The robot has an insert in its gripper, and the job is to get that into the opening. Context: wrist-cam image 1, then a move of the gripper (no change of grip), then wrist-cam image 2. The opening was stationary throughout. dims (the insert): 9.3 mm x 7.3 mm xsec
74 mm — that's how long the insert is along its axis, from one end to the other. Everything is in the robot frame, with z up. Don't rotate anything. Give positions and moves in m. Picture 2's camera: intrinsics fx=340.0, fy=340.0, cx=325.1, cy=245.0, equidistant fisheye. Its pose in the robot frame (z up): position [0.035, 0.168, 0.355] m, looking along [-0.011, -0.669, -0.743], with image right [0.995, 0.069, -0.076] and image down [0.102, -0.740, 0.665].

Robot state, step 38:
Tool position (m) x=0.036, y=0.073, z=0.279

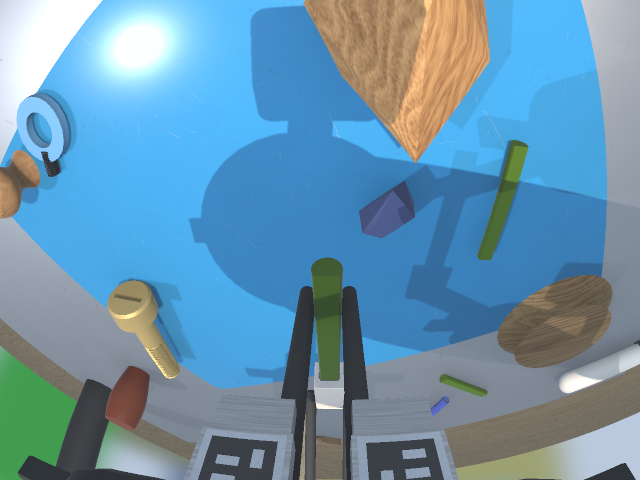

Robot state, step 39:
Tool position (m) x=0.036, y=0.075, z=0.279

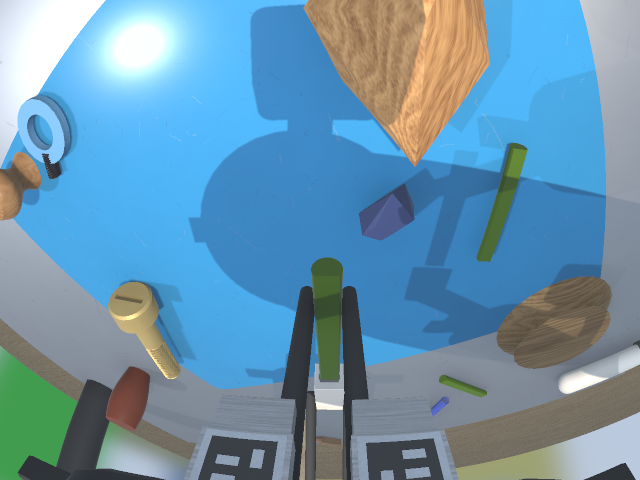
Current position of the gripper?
x=0.036, y=0.075, z=0.279
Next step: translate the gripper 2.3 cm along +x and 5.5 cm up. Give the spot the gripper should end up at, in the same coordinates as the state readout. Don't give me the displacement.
x=0.059, y=0.075, z=0.334
